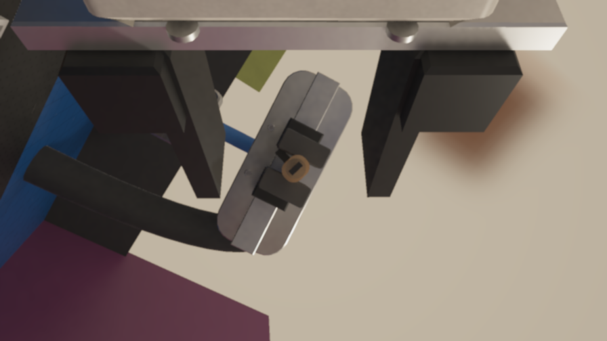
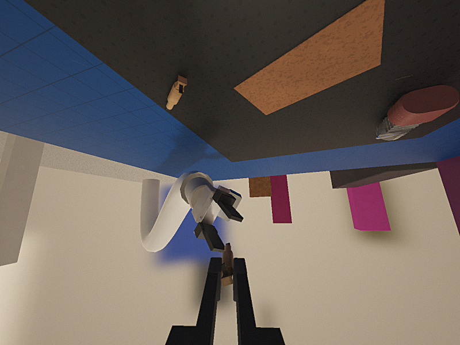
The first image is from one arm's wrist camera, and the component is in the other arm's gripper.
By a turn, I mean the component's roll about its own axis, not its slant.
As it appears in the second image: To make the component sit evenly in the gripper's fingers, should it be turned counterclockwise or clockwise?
Clockwise

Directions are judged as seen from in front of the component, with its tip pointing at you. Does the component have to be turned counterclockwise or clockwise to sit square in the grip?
Counterclockwise

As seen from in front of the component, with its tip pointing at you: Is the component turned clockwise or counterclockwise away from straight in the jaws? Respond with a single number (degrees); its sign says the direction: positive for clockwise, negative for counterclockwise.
20
